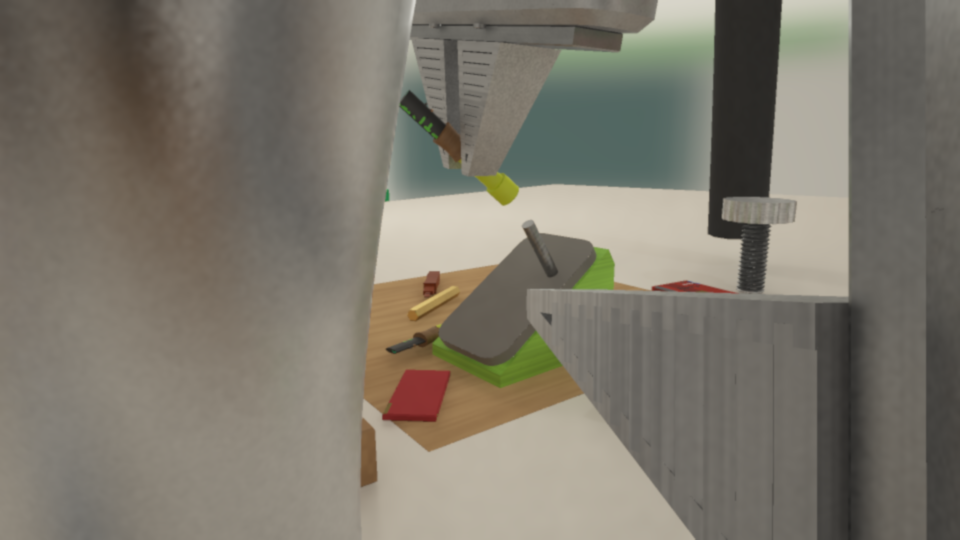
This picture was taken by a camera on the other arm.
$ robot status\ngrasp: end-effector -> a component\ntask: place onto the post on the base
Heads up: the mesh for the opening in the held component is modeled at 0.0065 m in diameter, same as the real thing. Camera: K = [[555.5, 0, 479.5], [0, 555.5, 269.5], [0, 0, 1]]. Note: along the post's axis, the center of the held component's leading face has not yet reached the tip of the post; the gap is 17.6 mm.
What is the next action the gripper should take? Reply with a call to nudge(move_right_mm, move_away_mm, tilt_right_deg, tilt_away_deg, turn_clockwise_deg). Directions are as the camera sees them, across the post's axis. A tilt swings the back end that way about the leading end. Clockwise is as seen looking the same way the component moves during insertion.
nudge(1.4, 1.0, 18, 0, 0)
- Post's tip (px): (527, 223)
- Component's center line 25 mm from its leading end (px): (472, 161)
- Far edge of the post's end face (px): (526, 220)
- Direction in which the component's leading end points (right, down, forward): [0.69, 0.56, 0.46]
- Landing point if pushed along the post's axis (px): (525, 226)
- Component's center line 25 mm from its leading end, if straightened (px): (487, 150)
